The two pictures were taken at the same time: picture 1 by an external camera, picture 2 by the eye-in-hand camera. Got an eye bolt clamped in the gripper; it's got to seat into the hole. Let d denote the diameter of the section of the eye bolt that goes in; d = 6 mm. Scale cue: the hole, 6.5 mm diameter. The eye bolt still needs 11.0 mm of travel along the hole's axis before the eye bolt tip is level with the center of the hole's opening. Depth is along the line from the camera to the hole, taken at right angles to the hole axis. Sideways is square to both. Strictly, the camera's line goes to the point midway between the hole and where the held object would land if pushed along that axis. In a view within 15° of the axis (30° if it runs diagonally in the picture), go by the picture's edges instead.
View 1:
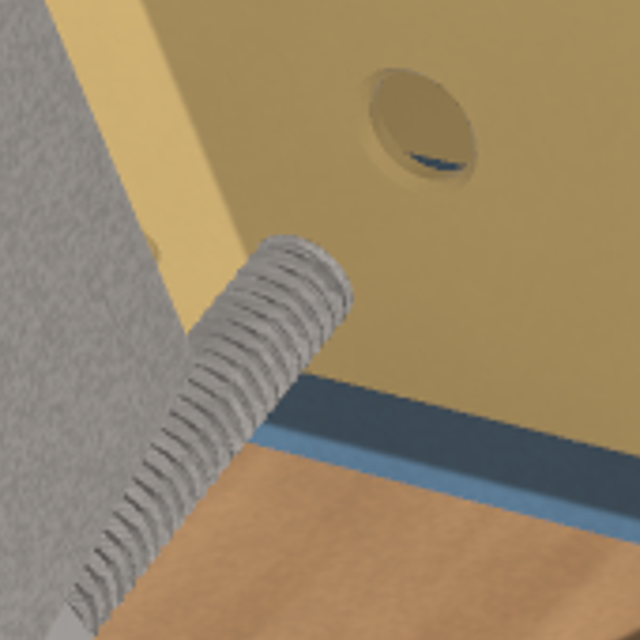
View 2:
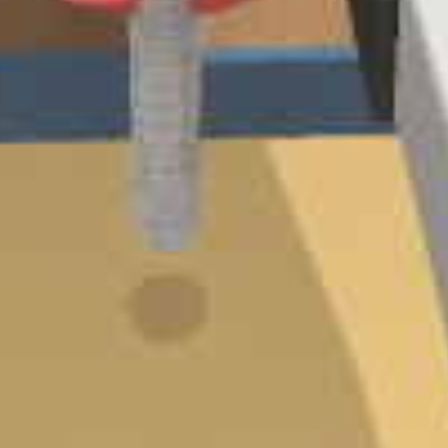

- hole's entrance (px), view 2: (166,304)
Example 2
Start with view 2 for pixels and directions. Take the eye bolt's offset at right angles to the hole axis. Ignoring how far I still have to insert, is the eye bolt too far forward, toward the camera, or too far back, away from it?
It's too far back.
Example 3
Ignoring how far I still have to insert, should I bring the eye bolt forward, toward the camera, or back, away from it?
I should bring it forward.
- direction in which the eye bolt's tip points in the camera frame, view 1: [0.48, -0.64, 0.60]
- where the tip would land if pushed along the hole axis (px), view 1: (417,172)
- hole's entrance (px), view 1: (414,132)
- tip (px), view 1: (307,275)
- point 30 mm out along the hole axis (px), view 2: (162,149)
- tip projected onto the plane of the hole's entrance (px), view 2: (167,279)
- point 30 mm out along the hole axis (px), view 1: (94,427)
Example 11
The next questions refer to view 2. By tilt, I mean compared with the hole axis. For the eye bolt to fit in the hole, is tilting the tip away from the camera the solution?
Yes
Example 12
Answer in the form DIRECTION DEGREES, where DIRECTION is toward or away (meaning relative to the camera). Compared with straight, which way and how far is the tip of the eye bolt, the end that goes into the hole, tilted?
toward 10
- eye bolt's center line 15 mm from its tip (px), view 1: (153,467)
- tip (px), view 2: (166,227)
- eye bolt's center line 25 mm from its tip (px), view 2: (164,39)
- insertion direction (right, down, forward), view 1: [0.50, -0.50, 0.71]
